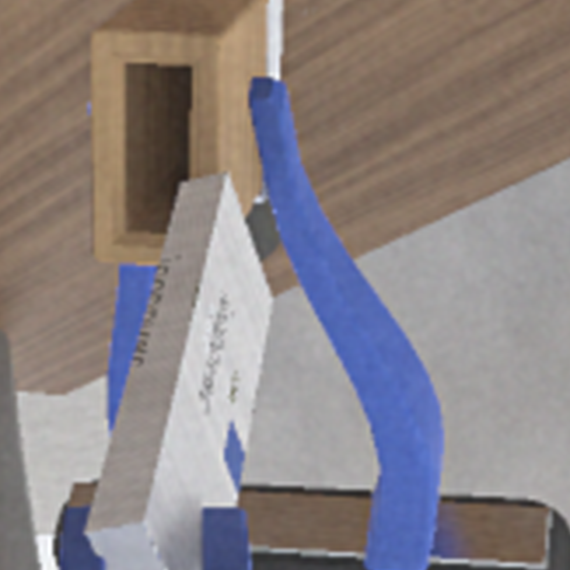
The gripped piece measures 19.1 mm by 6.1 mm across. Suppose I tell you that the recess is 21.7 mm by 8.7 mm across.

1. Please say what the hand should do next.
Tilt the gripped piece's back end 3° left and 14° toward the top of the picture, pivoting on its tip. Twist it 17° clockwise, as seen from its back end. Shift the gripped piece 10.2 mm left and 9.8 mm toward the top of the picture. Then slide it straight in.
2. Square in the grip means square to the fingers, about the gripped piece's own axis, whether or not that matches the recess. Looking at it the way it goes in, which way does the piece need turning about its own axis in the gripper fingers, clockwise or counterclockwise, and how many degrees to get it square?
20° clockwise
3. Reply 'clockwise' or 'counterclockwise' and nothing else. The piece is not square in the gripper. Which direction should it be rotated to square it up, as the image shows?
clockwise
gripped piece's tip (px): [228, 242]
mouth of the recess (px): [155, 153]
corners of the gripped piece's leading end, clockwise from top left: [181, 182], [227, 170], [272, 299], [228, 309]
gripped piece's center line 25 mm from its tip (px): [203, 353]
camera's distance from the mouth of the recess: 22.4 cm
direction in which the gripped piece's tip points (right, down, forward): [0.14, -0.67, 0.73]
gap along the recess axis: 3.7 mm
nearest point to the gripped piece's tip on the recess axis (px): [148, 160]
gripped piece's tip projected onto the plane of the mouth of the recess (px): [233, 233]
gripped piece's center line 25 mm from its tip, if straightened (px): [190, 305]
